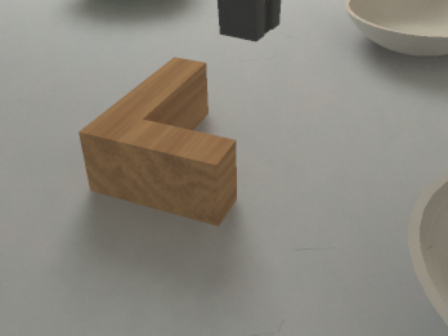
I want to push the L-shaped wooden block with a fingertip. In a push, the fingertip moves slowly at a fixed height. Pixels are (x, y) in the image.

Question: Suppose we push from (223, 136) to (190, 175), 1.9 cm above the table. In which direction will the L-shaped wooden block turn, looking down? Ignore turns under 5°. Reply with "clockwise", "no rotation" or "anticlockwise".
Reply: clockwise
